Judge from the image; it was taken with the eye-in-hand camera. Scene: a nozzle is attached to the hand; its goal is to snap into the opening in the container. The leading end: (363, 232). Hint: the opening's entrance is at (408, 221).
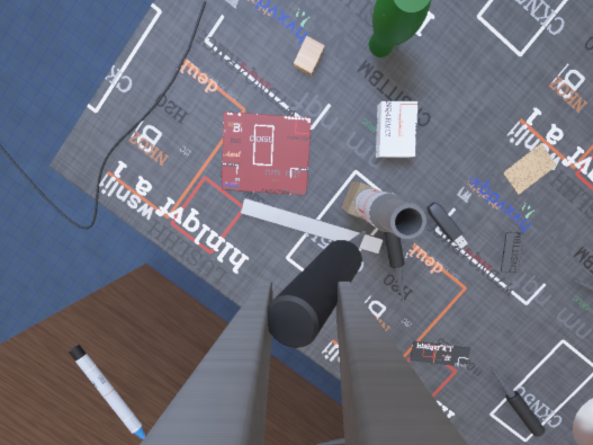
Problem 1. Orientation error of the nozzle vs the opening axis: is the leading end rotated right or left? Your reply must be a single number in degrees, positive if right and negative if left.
19

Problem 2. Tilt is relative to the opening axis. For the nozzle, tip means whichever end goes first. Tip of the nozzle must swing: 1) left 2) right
1

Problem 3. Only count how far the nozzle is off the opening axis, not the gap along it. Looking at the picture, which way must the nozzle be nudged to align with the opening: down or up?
Up

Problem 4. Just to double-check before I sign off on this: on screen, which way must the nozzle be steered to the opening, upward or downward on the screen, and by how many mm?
Upward, 1.8 mm

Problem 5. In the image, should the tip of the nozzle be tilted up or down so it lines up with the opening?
down

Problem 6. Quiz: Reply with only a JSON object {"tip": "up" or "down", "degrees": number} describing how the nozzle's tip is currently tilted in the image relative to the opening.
{"tip": "up", "degrees": 7}

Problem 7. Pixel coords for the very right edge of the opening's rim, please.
(422, 221)

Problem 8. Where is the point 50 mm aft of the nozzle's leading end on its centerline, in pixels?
(336, 266)

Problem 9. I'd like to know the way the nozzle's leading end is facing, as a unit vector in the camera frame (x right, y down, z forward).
[0.33, -0.30, 0.89]

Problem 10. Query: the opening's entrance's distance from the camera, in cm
22.4 cm

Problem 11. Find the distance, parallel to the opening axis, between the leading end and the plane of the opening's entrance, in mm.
28.1 mm

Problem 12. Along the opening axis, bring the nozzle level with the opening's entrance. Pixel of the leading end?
(356, 225)

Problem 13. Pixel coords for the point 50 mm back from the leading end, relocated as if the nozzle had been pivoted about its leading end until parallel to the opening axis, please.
(384, 252)
